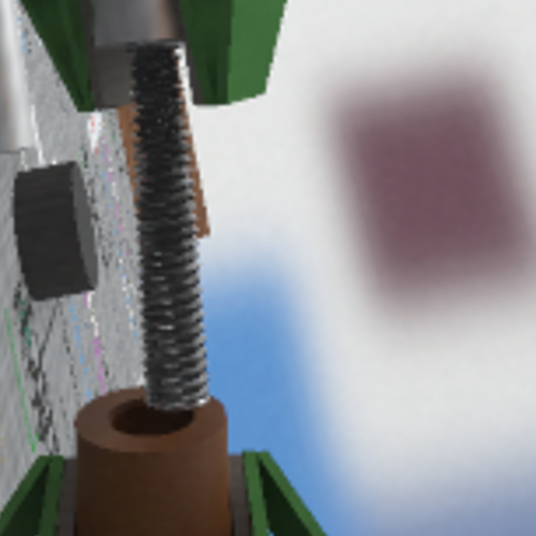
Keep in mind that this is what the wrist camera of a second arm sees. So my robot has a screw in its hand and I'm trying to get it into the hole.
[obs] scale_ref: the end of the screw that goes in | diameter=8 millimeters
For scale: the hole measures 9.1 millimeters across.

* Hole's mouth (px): [150, 415]
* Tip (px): [177, 400]
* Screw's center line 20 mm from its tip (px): [166, 228]
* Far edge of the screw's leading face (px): [176, 389]
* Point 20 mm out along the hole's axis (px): [146, 238]

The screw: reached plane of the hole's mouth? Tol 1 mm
Yes
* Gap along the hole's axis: 0.3 mm
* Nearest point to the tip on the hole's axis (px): [150, 413]
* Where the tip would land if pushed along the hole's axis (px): [177, 403]

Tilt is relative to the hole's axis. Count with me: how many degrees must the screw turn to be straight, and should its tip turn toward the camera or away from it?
2 degrees, away from the camera.

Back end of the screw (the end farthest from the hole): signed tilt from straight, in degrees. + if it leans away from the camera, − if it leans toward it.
2°

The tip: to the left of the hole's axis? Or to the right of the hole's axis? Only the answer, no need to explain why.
Right

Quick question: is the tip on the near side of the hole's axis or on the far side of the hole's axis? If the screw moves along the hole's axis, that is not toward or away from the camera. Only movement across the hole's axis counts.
Far side

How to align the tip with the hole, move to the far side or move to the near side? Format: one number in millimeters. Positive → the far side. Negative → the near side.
-3.1
